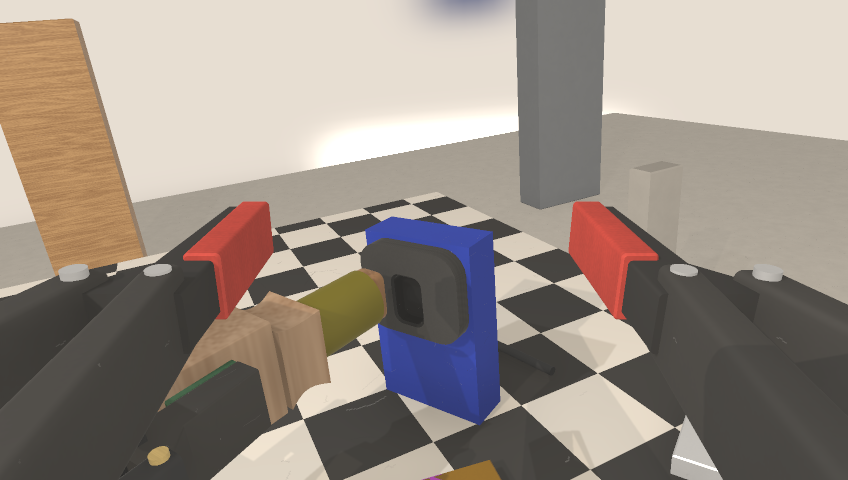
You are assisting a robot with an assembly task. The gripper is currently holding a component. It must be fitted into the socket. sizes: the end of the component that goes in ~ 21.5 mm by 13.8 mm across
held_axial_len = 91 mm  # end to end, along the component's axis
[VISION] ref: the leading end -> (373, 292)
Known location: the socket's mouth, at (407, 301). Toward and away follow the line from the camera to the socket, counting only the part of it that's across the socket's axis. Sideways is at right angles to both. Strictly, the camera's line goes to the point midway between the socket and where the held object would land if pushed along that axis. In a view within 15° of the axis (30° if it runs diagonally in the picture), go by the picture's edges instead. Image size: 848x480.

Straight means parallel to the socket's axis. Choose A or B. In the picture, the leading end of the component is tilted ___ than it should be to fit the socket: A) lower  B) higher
A
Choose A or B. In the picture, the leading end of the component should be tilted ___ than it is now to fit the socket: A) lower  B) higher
B
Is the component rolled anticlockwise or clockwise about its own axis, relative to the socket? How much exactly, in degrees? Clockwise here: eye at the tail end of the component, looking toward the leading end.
Clockwise, 1.3°
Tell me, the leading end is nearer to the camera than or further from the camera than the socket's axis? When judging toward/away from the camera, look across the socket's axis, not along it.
Further
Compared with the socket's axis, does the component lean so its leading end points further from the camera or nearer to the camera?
Nearer
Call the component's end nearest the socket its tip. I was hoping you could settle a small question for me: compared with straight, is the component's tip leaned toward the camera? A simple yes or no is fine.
Yes
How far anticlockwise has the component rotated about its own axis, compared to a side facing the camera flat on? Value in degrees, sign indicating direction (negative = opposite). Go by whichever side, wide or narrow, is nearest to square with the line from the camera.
-35.2
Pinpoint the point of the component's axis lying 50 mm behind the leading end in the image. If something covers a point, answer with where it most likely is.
(278, 348)
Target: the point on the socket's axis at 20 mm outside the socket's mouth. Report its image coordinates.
(377, 322)
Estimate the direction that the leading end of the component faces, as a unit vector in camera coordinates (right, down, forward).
[0.62, -0.33, 0.71]
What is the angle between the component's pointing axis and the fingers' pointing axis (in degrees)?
4.5°
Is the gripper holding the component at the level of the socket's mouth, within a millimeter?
No
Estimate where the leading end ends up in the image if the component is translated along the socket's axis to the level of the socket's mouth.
(389, 282)
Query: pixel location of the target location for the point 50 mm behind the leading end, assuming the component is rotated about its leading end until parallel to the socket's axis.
(282, 350)
